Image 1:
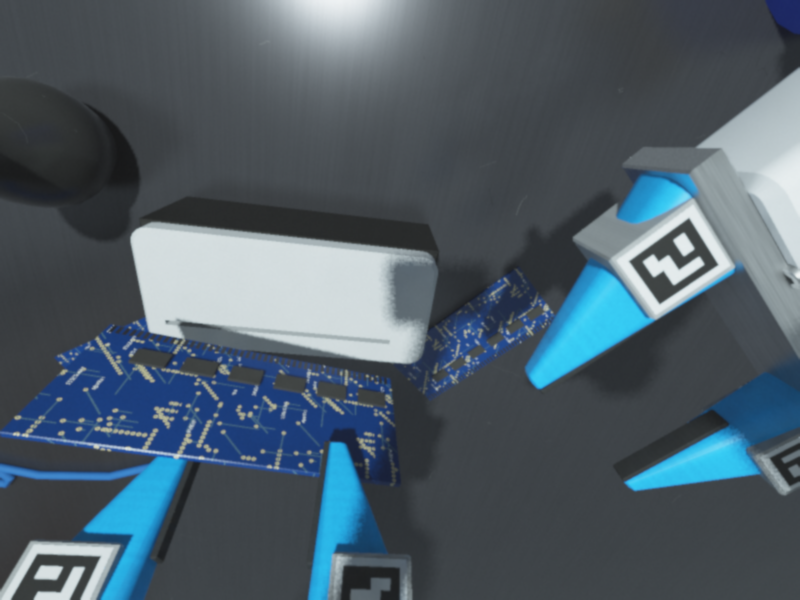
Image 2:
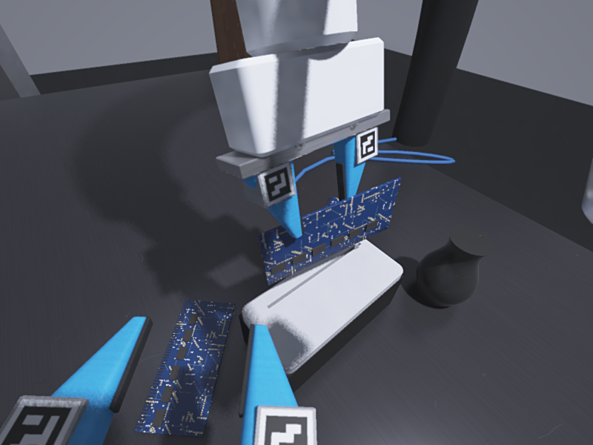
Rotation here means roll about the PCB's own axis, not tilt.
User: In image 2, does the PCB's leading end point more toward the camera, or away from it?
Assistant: away

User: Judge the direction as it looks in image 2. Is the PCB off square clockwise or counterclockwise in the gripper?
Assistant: clockwise

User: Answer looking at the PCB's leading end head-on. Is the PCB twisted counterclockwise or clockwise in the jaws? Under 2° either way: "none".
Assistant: counterclockwise

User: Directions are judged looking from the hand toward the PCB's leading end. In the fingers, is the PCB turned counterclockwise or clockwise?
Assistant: clockwise

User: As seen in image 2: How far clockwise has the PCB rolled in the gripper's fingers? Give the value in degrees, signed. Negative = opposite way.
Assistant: +11
